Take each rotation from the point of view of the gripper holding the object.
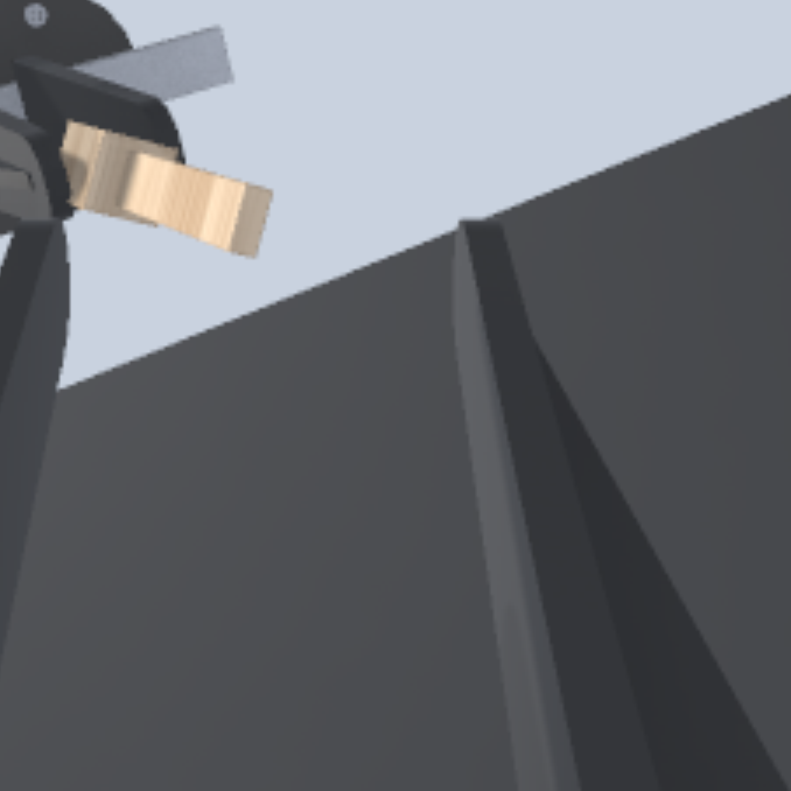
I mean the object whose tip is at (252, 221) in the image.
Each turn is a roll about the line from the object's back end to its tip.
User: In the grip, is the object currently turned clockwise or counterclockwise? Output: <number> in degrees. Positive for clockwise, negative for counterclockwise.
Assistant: -30
